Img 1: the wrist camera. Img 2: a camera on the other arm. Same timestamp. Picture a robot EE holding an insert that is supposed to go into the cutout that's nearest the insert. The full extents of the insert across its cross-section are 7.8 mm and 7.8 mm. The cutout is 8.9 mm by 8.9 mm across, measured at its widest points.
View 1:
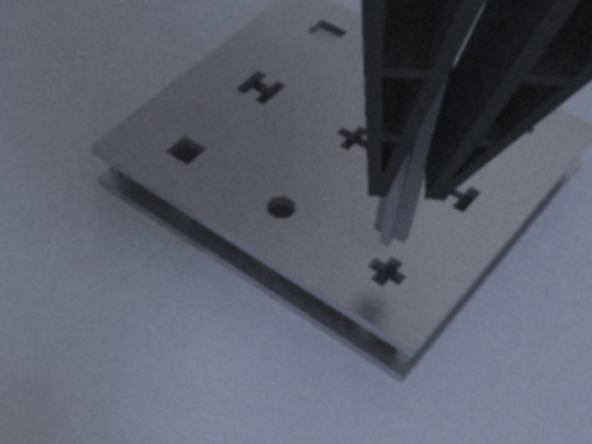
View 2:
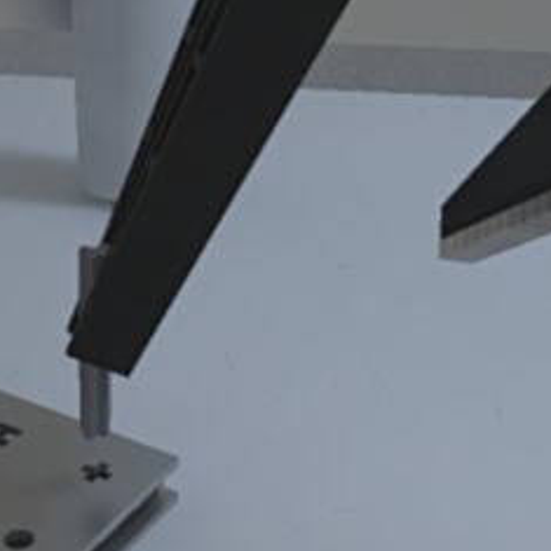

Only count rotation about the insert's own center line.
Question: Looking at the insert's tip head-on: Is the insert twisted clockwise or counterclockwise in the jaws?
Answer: counterclockwise

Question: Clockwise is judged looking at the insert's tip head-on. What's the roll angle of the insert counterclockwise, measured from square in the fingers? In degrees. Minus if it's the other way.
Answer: 27
